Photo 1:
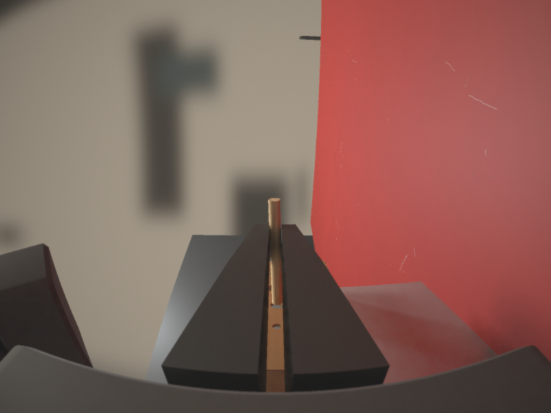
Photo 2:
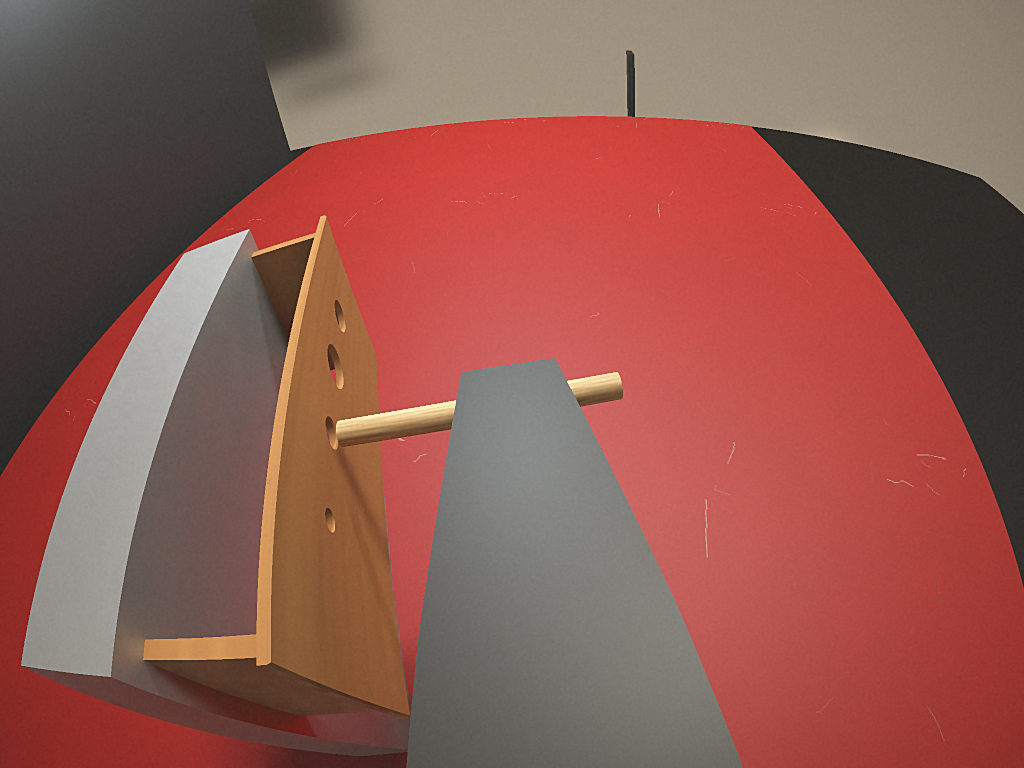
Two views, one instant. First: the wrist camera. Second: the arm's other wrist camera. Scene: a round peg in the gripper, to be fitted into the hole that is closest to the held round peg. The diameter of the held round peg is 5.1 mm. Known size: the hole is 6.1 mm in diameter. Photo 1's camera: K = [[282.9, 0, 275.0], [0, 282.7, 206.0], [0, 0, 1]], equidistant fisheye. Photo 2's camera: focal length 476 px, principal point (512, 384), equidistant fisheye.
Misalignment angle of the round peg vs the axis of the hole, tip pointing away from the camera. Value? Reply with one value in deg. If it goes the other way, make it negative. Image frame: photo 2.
5

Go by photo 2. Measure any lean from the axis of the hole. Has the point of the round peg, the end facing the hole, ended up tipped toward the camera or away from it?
Away from it

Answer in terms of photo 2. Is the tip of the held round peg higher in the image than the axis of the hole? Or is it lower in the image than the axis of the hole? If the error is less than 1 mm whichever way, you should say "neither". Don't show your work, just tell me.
neither
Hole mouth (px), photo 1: (276, 304)
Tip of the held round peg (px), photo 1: (277, 302)
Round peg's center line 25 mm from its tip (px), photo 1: (275, 258)
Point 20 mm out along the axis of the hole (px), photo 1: (276, 269)
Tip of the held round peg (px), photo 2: (341, 433)
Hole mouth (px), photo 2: (331, 432)
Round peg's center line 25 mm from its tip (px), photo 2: (467, 412)
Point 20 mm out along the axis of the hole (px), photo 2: (430, 409)
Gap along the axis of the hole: 2 mm
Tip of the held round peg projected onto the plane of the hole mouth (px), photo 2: (332, 435)
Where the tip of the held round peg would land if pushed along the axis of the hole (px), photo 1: (277, 305)
